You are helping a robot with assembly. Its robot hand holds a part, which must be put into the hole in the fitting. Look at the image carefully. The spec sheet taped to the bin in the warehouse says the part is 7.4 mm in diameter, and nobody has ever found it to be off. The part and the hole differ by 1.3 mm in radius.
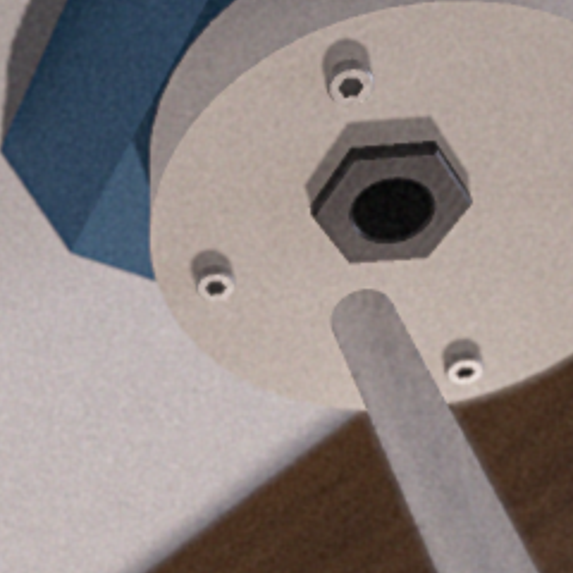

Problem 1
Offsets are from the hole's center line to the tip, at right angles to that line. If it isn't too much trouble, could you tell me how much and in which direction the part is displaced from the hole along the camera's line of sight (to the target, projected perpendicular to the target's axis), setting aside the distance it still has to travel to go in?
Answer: 3.8 mm toward the camera

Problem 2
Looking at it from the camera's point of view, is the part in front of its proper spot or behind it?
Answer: front

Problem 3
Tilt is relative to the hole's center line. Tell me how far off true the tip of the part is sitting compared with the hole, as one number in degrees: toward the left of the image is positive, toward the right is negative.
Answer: 8.8°

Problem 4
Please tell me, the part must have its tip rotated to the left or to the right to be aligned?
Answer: To the right.

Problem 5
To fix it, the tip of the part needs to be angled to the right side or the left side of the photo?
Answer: It needs to be angled to the right side.

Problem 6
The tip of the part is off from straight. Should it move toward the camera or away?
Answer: toward

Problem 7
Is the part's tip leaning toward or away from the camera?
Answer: It's leaning away from the camera.

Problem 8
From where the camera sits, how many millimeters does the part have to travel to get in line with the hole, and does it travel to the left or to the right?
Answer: 5.8 mm, to the right
